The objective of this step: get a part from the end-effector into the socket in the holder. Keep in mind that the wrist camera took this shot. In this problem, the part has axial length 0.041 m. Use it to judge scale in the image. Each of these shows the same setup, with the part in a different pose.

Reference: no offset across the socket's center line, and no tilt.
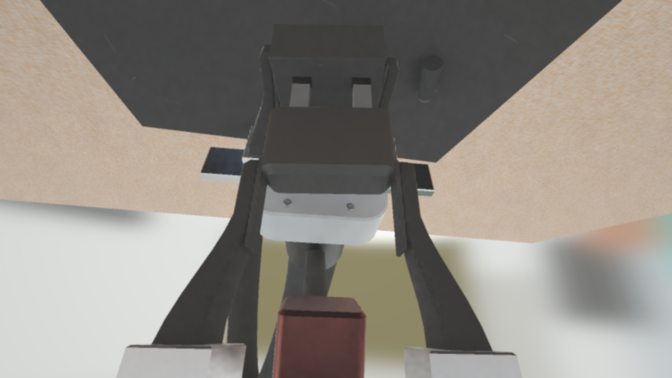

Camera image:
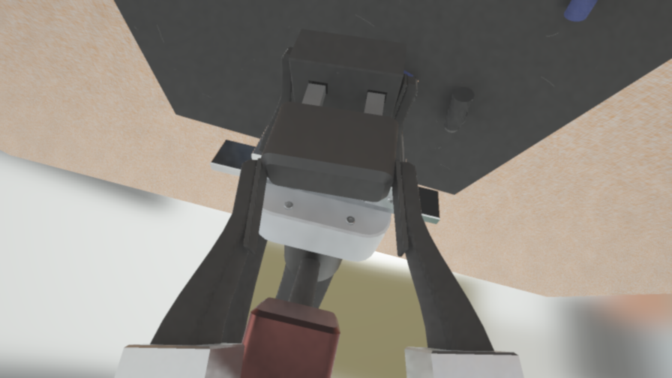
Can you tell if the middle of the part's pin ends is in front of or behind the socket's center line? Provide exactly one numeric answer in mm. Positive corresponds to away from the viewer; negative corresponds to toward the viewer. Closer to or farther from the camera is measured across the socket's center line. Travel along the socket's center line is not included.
0.1

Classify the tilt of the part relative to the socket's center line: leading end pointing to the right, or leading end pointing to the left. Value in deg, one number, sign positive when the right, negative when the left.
-0.6

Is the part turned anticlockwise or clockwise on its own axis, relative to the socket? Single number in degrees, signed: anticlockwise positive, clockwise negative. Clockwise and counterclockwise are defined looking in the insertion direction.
0.0
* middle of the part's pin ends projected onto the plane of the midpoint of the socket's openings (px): (346, 91)
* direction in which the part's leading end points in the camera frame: [0.18, -0.85, 0.50]

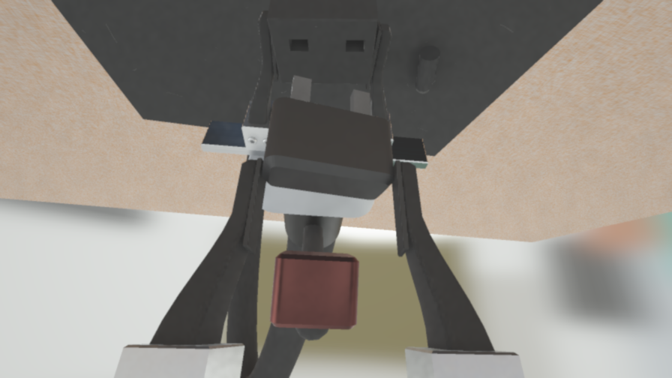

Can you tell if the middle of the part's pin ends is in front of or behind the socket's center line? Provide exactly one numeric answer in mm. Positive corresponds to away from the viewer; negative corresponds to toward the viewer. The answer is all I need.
2.7

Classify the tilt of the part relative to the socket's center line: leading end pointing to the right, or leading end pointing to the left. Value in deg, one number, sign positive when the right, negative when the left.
0.0

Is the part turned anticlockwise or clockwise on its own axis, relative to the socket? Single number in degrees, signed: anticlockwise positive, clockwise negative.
-15.9
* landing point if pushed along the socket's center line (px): (332, 52)
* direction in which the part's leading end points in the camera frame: [0.02, -0.89, 0.46]

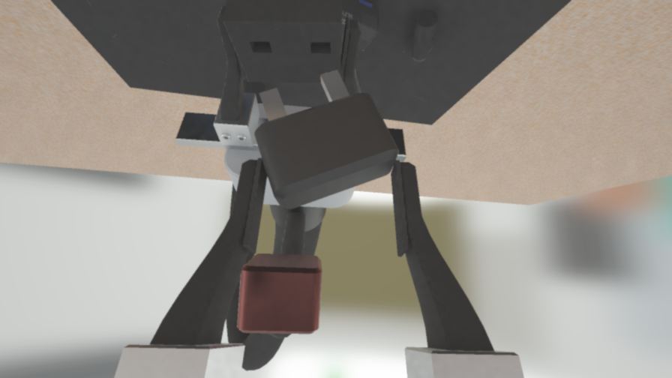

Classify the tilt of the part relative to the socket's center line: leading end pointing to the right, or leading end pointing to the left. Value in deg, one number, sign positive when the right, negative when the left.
-21.1

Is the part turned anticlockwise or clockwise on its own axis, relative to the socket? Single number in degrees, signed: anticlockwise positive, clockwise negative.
0.0
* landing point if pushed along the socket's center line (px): (301, 48)
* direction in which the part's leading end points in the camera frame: [-0.35, -0.88, 0.33]

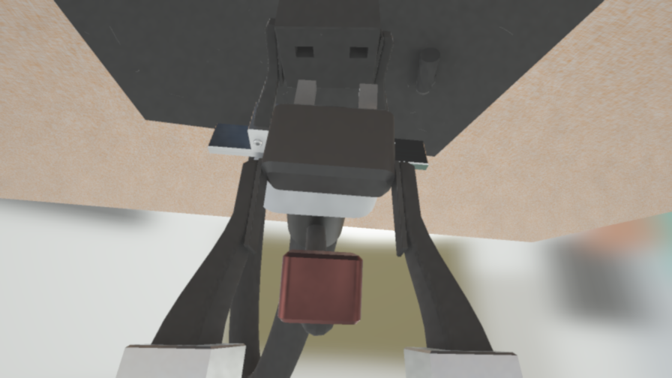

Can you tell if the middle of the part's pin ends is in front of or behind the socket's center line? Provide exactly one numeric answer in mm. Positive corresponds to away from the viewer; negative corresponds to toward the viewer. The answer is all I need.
-2.5

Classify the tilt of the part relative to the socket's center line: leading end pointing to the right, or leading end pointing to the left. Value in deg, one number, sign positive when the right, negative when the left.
3.8

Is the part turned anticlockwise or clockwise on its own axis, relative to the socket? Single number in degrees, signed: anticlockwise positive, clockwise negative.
0.0
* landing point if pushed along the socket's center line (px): (338, 47)
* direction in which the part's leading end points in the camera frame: [0.09, -0.90, 0.43]

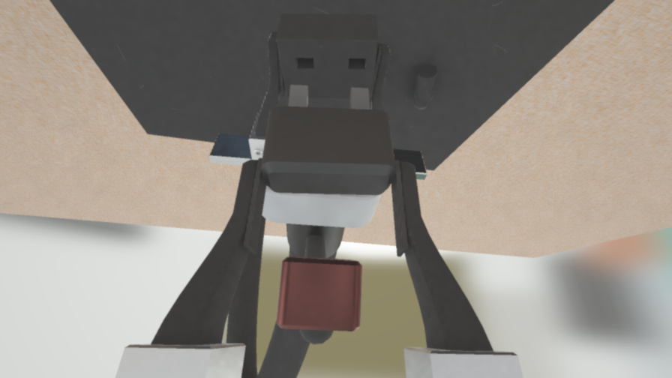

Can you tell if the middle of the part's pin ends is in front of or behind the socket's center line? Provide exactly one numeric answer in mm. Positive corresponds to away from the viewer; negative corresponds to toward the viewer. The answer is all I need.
-4.0

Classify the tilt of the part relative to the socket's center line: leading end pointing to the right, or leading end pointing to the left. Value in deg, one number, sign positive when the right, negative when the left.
-1.3

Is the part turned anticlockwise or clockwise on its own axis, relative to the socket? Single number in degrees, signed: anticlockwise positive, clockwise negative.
-3.3
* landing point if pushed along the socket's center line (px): (330, 55)
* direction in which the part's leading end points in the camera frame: [-0.01, -0.87, 0.49]

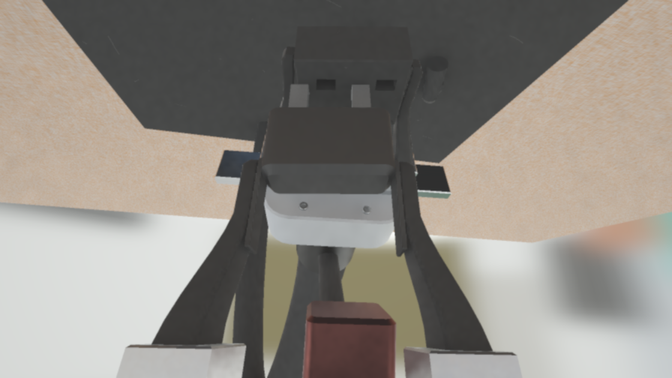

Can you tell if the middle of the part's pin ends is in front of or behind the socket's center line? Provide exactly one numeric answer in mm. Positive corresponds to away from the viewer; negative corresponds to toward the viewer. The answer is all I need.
0.6

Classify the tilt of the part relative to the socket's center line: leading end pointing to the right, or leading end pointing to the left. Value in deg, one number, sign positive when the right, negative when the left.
-0.4

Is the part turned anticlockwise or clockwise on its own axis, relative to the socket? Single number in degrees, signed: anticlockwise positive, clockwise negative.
0.0
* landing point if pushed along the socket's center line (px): (330, 86)
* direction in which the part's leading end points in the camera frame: [0.00, -0.88, 0.47]

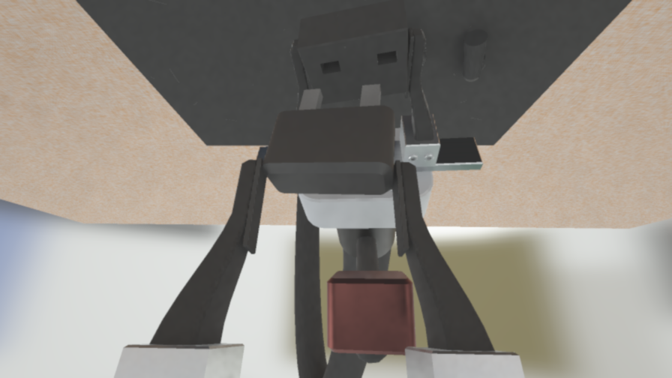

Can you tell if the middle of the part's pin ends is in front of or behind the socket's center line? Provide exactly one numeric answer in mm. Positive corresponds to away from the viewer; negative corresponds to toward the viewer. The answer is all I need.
1.4

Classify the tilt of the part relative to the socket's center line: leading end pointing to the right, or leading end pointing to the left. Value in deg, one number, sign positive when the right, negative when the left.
6.3

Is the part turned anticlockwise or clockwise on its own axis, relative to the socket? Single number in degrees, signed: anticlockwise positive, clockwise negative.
-0.3
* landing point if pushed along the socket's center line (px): (342, 66)
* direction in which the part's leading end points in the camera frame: [0.13, -0.86, 0.49]
